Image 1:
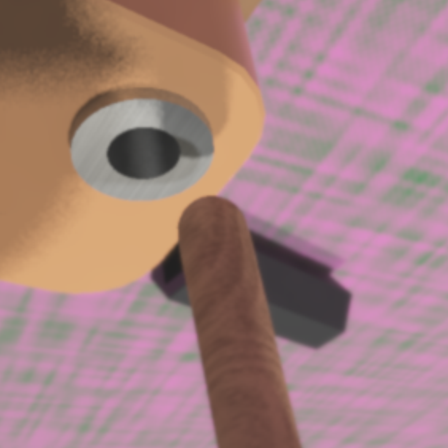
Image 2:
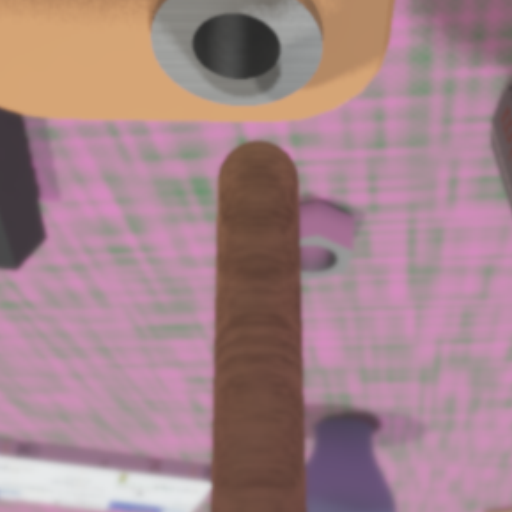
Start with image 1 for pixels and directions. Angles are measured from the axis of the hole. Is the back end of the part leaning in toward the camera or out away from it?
toward

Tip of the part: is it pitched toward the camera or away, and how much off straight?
Away, 3°

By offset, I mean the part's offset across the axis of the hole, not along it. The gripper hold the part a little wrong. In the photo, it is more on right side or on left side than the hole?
Right side

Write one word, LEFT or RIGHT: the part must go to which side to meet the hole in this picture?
LEFT

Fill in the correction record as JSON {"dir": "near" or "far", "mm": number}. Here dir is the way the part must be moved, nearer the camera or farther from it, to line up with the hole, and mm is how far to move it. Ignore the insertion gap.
{"dir": "near", "mm": 1.8}
